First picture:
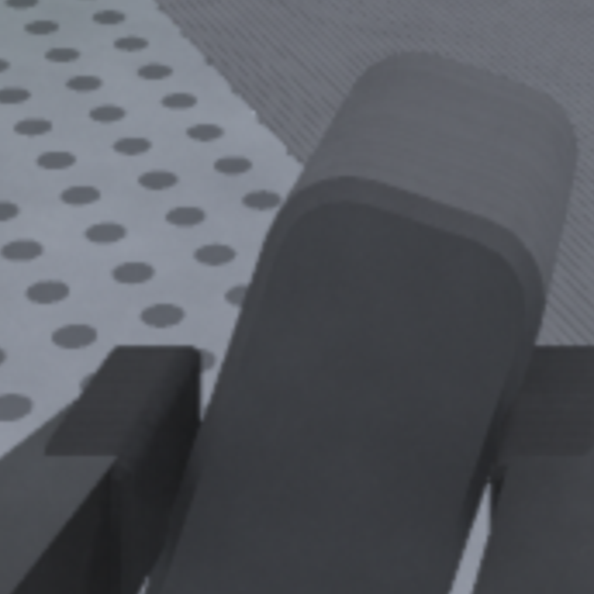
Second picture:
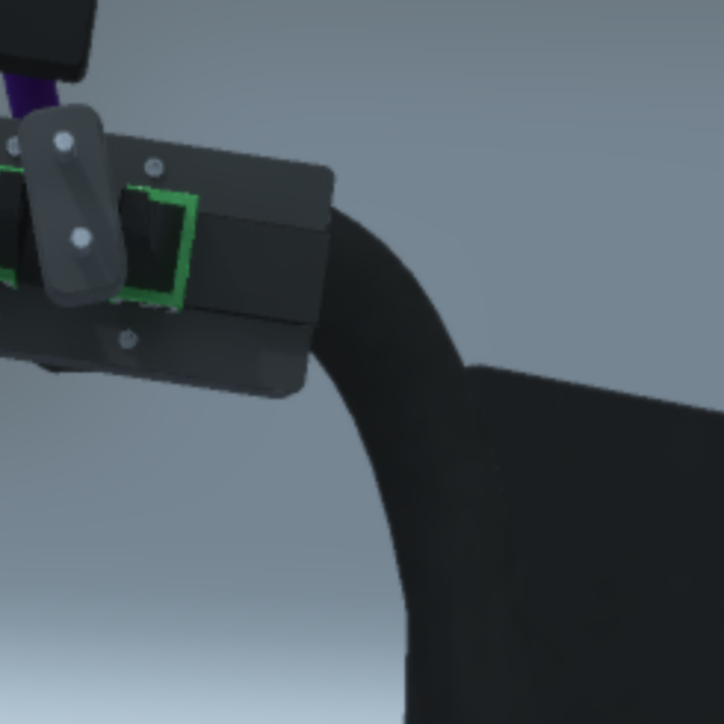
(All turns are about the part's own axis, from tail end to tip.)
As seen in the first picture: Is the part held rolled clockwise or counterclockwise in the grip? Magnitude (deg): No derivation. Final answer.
clockwise, 18.9°

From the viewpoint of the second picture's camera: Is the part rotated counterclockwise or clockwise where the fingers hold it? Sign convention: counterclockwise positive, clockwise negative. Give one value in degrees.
+18.9

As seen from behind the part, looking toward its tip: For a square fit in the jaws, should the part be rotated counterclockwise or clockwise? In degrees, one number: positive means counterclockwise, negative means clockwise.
+18.9

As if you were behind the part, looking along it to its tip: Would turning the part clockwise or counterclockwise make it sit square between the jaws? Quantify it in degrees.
counterclockwise, 18.9°
